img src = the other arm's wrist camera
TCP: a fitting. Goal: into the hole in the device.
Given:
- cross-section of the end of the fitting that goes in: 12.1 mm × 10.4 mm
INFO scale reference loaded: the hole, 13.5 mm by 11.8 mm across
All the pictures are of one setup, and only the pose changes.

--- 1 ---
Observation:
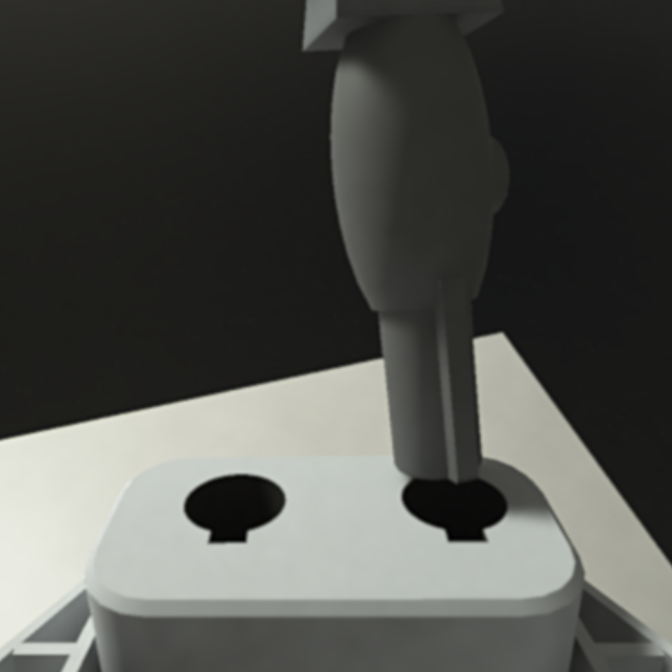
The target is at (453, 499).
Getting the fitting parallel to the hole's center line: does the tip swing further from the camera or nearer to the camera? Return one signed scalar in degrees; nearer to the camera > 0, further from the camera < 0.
-10

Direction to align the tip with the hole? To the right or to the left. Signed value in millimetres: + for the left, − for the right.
-2.1

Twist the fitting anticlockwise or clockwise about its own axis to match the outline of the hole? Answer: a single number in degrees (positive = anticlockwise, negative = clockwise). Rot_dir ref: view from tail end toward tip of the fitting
-19
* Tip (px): (437, 463)

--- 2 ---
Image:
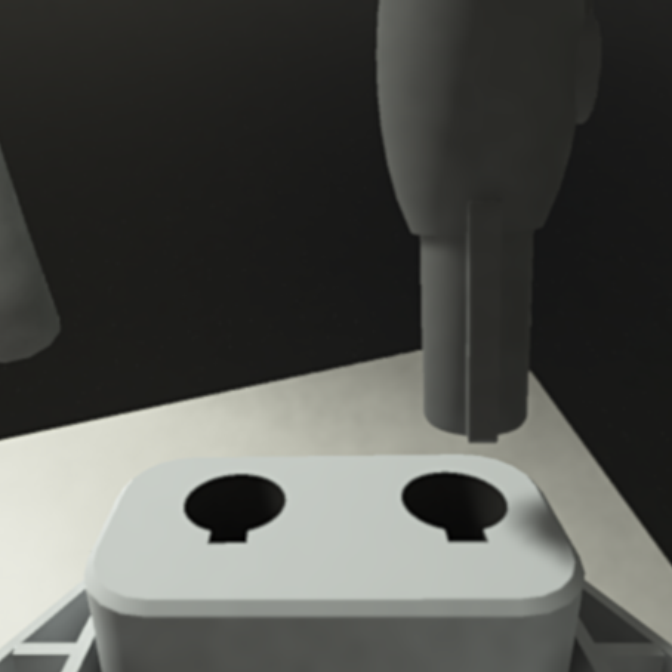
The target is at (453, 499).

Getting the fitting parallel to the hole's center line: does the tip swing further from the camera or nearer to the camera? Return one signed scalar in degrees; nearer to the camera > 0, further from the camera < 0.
-4

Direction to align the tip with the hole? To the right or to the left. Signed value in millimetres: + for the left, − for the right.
+1.5

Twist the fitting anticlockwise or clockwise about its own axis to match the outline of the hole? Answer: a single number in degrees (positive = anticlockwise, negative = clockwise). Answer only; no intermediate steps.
+6
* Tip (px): (474, 417)

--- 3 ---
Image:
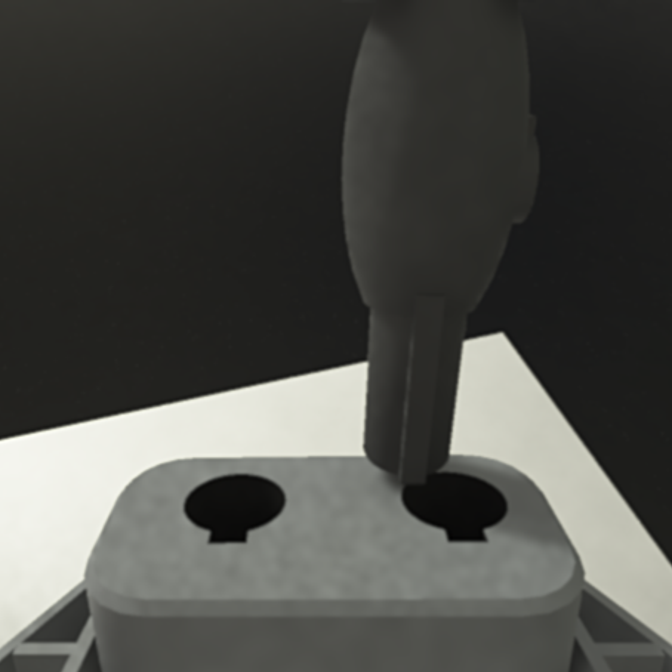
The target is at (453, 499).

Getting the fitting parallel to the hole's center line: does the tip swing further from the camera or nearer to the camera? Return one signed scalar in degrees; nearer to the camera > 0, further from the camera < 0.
+2

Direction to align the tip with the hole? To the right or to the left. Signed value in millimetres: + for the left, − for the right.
-5.8

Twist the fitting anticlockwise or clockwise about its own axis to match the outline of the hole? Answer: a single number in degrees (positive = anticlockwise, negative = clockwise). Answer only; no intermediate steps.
+1
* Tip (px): (405, 452)

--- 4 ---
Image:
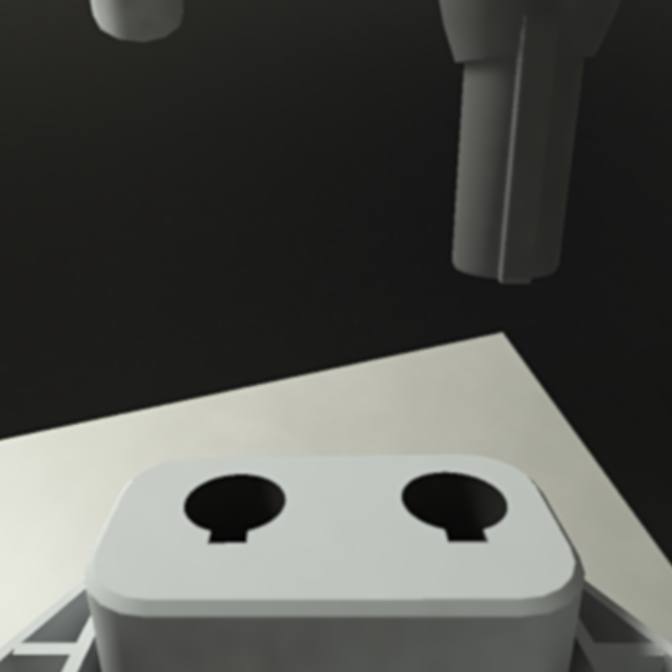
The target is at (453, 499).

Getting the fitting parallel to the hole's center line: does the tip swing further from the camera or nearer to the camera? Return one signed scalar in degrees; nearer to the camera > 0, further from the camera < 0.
0

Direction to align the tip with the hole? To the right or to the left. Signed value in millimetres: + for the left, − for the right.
+3.2

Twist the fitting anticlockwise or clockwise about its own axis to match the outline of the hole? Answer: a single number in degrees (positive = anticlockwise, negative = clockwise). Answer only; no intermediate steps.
+6
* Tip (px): (504, 266)

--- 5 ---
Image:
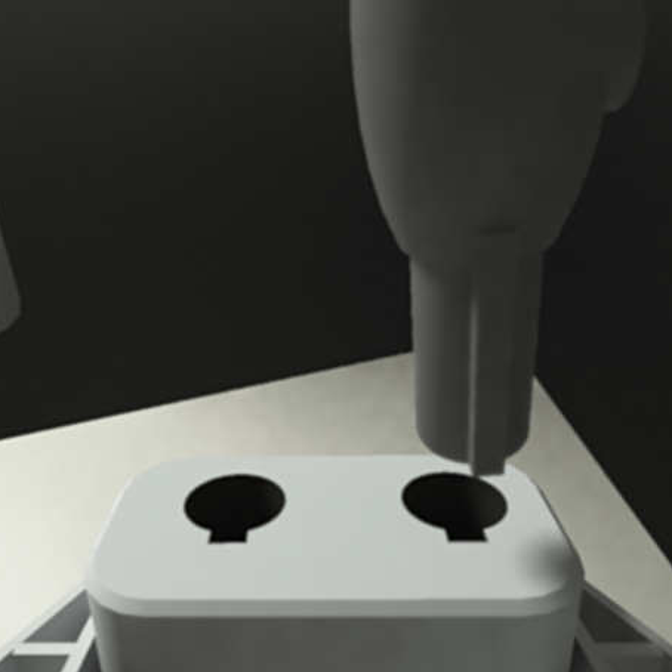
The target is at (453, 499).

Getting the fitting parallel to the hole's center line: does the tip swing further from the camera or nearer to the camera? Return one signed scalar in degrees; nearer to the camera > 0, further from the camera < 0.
+10

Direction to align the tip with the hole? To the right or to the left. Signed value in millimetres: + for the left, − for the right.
+1.2

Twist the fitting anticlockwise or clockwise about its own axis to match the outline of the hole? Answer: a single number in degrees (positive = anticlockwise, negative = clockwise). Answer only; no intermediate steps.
0
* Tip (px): (471, 430)

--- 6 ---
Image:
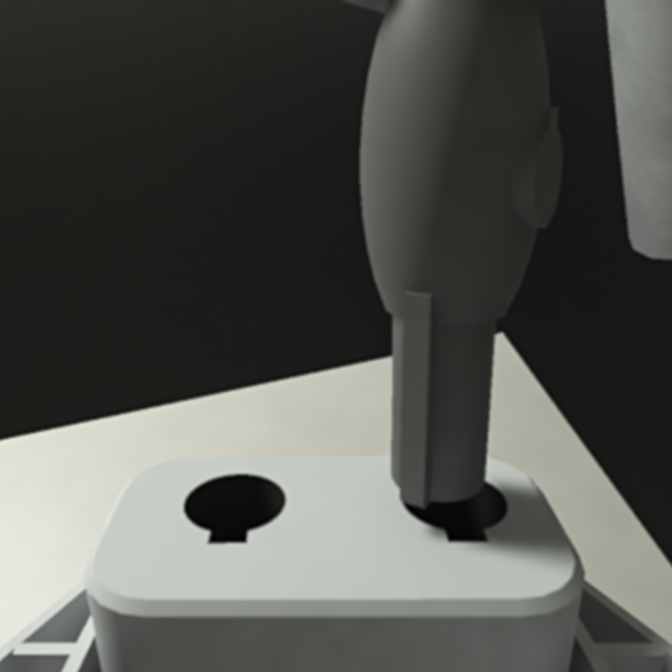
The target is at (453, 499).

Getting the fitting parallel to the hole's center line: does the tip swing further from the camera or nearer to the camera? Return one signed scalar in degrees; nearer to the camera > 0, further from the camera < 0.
-4

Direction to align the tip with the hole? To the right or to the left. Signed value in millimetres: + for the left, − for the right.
-2.0

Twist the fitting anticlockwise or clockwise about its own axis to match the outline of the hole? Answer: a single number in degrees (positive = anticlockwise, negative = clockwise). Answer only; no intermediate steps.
+33
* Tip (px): (437, 478)

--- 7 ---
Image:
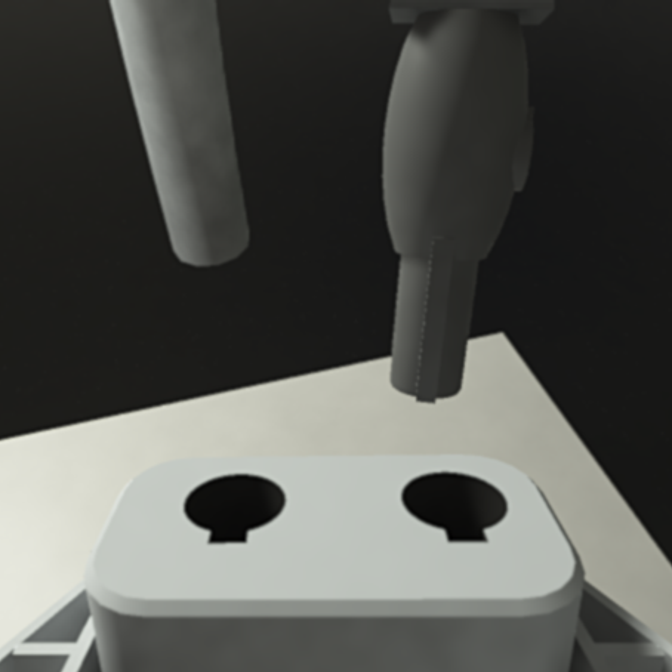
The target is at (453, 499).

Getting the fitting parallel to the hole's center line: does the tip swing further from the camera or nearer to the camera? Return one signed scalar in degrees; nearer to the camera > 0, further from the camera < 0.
-4

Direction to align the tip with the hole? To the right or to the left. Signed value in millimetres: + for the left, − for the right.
-4.4

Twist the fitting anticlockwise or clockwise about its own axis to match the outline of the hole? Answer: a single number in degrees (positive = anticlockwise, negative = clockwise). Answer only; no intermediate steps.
+9
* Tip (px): (425, 386)

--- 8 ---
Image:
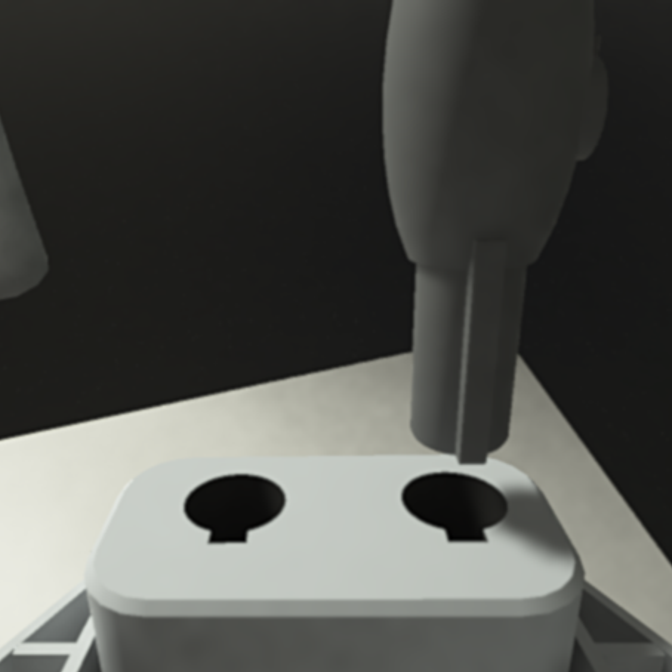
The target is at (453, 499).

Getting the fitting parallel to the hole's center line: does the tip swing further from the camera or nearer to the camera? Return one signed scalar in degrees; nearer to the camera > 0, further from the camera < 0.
0

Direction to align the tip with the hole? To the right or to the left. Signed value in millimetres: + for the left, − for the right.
0.0

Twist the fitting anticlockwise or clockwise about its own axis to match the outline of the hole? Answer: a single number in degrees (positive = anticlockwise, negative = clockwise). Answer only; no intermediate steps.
0
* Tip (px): (458, 433)
